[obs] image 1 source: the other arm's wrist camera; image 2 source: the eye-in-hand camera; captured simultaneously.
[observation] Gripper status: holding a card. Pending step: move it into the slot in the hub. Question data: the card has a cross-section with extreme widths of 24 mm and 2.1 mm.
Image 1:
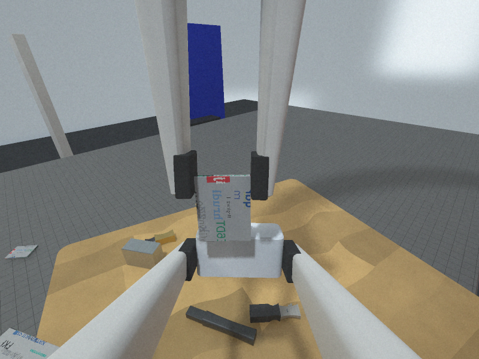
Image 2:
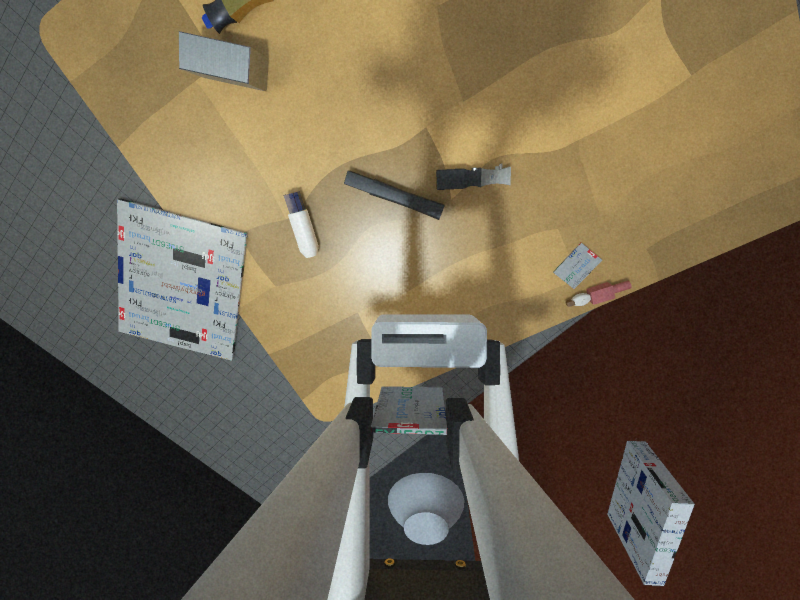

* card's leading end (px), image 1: [225, 240]
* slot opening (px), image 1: [229, 226]
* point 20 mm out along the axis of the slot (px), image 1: [229, 192]
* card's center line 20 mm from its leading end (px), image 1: [223, 201]
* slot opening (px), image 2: [414, 338]
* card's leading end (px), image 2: [411, 389]
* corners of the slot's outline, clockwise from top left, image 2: [381, 333], [446, 334], [446, 343], [381, 343]
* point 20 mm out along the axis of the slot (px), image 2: [414, 350]
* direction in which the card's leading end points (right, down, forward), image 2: [0.06, -0.18, 0.98]
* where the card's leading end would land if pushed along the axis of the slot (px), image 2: [411, 386]
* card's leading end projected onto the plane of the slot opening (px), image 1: [225, 245]
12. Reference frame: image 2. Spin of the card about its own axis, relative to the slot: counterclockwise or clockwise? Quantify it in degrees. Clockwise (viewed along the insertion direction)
0°
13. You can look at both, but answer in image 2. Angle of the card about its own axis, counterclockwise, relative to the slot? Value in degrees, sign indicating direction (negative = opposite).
0
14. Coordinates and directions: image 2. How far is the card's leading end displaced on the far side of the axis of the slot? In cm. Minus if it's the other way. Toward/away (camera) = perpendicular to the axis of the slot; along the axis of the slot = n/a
1.97
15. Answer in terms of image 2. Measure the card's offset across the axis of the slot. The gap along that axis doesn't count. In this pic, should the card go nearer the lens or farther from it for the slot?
Nearer
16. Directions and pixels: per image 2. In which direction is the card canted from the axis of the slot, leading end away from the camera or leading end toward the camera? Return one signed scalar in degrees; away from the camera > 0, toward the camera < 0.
-4
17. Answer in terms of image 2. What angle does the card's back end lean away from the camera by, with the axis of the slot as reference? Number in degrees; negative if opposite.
4
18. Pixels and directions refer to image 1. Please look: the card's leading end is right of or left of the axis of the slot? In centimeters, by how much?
0.21 cm left
